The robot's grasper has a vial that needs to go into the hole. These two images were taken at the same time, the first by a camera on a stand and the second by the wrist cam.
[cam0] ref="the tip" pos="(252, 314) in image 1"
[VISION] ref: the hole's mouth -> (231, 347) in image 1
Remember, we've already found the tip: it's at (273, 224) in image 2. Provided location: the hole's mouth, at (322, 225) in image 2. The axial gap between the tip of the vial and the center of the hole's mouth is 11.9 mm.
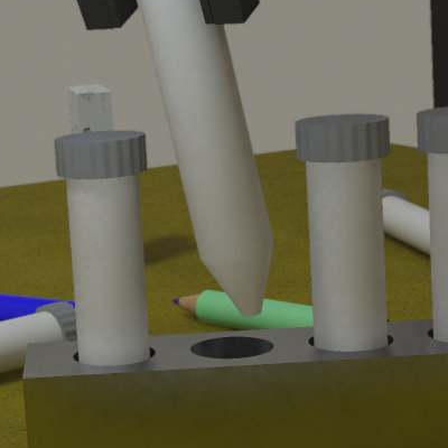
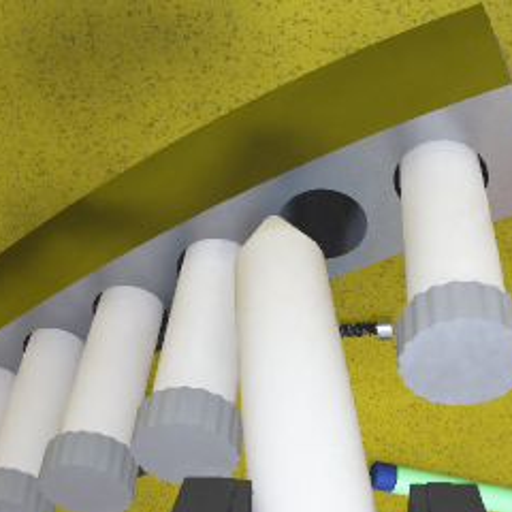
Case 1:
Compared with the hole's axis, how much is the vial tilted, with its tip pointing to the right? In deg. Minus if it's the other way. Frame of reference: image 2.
-8
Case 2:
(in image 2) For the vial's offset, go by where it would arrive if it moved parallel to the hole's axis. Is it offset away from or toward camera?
Toward
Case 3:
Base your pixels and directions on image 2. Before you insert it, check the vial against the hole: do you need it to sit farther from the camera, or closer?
Farther
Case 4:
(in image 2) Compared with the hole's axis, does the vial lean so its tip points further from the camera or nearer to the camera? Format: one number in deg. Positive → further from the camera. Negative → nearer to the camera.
5
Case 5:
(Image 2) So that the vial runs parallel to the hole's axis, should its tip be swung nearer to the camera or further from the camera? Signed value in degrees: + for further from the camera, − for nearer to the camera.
-5
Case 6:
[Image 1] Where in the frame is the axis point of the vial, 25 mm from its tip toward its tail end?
(229, 219)
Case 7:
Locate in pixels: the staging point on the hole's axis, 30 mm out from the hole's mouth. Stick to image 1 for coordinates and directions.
(225, 235)
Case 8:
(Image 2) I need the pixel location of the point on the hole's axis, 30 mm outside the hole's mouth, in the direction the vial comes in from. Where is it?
(316, 309)
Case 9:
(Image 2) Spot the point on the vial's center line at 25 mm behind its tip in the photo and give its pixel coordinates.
(282, 291)
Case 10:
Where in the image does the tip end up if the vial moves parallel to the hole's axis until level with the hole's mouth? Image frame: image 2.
(278, 194)
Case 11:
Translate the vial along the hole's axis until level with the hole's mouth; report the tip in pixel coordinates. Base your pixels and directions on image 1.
(254, 359)
